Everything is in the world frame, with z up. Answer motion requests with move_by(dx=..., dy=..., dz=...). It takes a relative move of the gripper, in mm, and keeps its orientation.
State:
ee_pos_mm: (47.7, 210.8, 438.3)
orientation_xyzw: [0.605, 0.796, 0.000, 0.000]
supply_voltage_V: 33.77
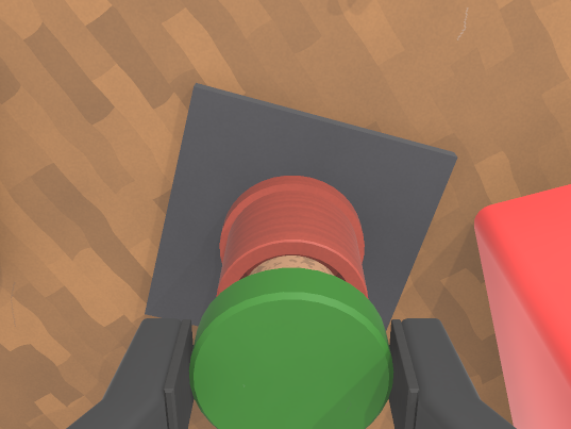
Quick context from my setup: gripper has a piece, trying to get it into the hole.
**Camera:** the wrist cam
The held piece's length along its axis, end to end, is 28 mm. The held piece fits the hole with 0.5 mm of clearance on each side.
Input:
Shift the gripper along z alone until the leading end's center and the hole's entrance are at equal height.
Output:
move_by(dx=0.0, dy=0.0, dz=-1.7)
